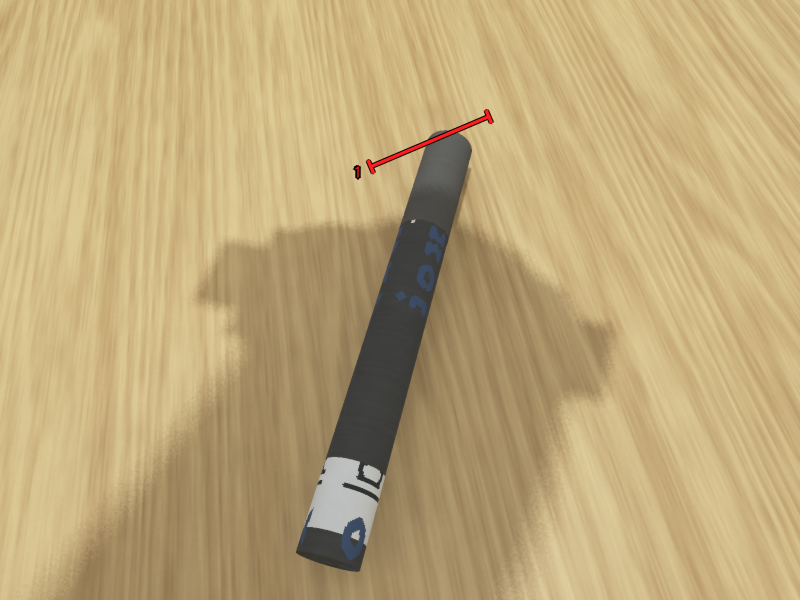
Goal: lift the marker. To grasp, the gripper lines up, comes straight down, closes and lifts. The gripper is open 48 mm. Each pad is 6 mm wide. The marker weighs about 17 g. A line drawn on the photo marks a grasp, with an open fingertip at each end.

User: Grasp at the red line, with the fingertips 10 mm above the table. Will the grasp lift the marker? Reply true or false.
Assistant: false
